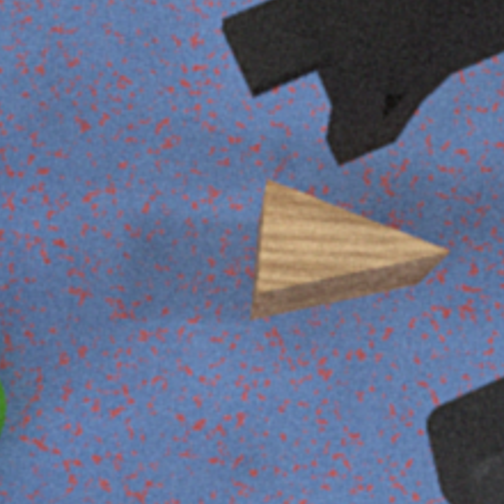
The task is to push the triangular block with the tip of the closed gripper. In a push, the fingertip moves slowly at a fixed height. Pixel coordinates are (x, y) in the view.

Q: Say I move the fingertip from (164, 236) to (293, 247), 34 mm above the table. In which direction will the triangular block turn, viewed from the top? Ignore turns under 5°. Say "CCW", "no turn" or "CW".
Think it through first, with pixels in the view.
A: In the view, it goes mostly right.
The center of mass is at (316, 259). Projected to the push's height, it's at (320, 250).
The push's line passes through the center of mass.
Pushing right, through the center of mass, slides it with almost no turn.
Answer: no turn
